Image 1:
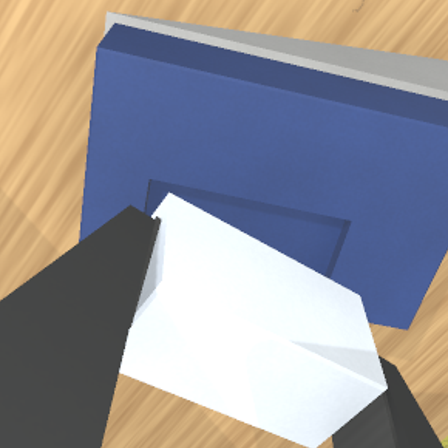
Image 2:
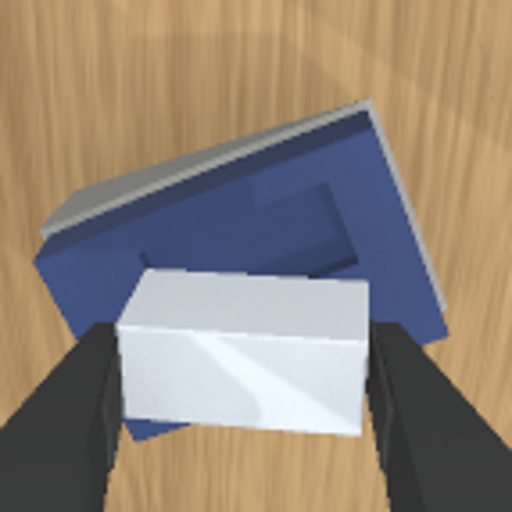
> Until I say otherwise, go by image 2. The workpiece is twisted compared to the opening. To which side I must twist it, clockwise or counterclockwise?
Counterclockwise
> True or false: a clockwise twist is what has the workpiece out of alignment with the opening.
True
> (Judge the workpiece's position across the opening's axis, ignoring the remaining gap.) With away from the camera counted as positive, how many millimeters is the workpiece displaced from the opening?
4 mm
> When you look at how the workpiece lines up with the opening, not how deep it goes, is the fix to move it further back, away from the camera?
No
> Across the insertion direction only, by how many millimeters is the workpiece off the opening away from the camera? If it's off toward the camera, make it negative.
+4 mm
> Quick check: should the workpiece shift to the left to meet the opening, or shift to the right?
It should shift to the left.
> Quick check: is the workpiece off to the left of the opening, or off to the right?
It's off to the right.
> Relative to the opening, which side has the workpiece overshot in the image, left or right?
Right
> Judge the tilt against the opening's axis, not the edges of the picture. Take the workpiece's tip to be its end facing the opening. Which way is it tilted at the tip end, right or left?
right
